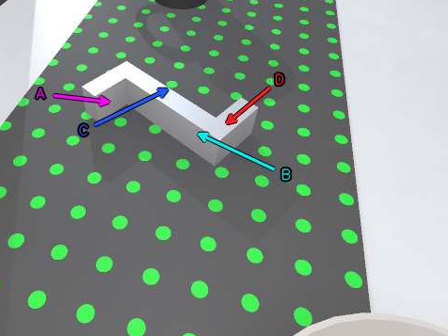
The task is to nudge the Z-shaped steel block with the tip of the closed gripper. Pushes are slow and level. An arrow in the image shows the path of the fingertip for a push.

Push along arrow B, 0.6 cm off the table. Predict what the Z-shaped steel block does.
It slides along with almost no turn.
